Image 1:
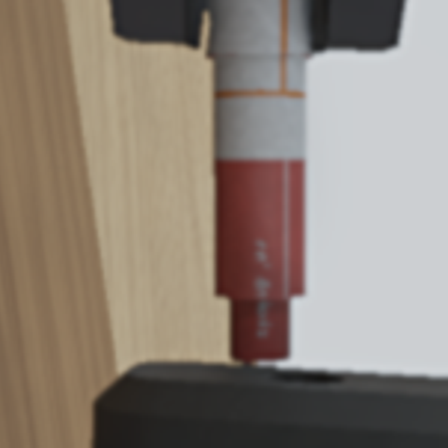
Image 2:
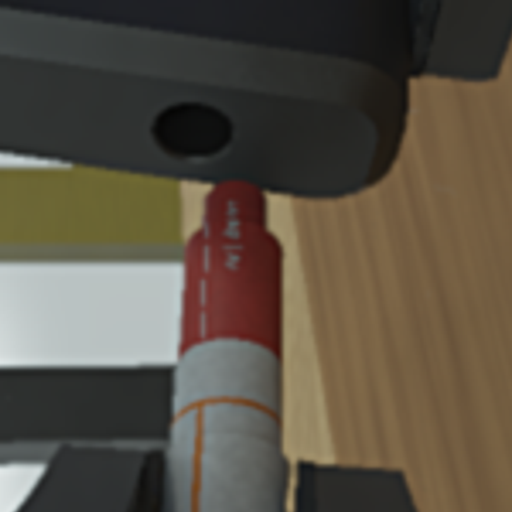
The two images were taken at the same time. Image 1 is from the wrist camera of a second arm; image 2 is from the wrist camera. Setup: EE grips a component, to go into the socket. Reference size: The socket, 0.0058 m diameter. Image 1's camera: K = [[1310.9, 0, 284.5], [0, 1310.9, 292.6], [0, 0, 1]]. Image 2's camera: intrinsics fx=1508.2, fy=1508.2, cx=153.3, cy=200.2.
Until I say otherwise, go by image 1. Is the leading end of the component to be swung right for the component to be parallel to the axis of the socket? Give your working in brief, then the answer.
Leading end at (260, 359)
20 mm back along its center line: (259, 110)
If it were straight, that would be at (271, 110)
The difference has a component of 12.0 px left
At about 12.54 px/mm, that's 12.0 / 12.54 = 1.0 mm
Its rear end leans asin(1.0 / 20) = 3° that way, so its leading end points right
Final answer: no
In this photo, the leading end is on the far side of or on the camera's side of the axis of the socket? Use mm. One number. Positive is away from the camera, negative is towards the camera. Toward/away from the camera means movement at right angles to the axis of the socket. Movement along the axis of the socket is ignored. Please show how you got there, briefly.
Image 1: leading end at (260, 359), socket at (304, 377)
Image 2: leading end at (235, 202), socket at (193, 133)
Let g be the gap along the axis, d the offset away from image 1's camera, and s the offset to the right in image 1
s ≈ -3.5 mm
In image 1 it looks 1.3 mm out along the axis: 0.99 g + 0.15 d = 1.3
In image 2 it looks 4.9 mm out along the axis: 0.71 g + 0.7 d + 0.05 s = 4.9
Solving: g = 0.3 mm, d = 7.0 mm
Final answer: 7.0
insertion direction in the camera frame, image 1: [-0.05, 1.00, 0.08]
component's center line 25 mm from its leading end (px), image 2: (226, 481)
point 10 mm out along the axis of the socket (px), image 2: (180, 234)
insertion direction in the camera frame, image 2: [0.11, -0.74, 0.67]
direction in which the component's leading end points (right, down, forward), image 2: [0.06, -0.74, 0.67]
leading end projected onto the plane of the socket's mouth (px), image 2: (236, 199)
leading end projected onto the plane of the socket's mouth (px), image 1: (260, 362)
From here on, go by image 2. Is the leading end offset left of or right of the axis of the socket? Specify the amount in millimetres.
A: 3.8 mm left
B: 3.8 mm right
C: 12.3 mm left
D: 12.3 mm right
B
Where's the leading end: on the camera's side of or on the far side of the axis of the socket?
far side
